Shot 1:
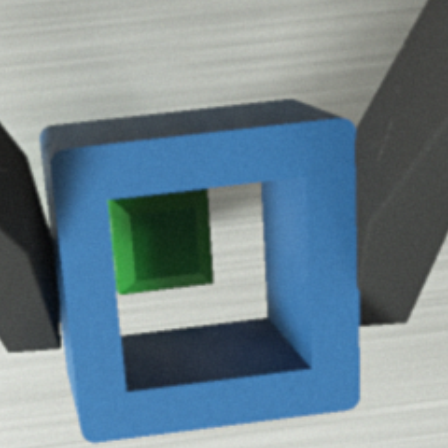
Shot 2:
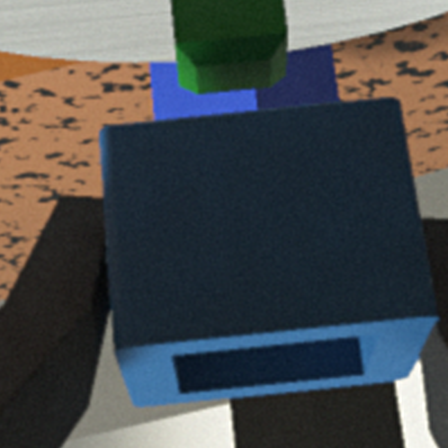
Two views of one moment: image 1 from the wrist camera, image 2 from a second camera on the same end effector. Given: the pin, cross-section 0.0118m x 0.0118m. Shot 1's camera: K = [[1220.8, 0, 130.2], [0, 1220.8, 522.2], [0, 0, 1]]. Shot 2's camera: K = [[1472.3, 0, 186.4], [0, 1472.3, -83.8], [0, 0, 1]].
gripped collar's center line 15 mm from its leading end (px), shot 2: (266, 306)
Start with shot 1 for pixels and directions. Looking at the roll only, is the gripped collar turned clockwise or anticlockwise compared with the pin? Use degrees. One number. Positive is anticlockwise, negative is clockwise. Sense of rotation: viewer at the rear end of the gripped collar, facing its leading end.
0
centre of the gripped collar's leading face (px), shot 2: (249, 159)
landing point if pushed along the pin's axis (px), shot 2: (238, 70)
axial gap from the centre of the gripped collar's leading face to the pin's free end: 10 mm
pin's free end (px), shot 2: (233, 77)
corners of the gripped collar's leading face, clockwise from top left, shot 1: (37, 126), (301, 97), (310, 352), (68, 383)
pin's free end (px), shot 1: (165, 244)
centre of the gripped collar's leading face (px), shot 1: (180, 245)
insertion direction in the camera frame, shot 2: [-0.09, -0.88, 0.47]
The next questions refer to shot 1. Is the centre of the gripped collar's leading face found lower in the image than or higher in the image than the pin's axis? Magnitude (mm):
higher, 2 mm
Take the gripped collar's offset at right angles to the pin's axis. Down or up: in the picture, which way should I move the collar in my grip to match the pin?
down
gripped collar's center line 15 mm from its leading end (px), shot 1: (203, 274)
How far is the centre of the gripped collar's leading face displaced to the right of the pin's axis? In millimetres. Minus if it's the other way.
0
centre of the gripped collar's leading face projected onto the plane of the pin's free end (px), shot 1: (168, 229)
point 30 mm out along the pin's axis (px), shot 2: (267, 366)
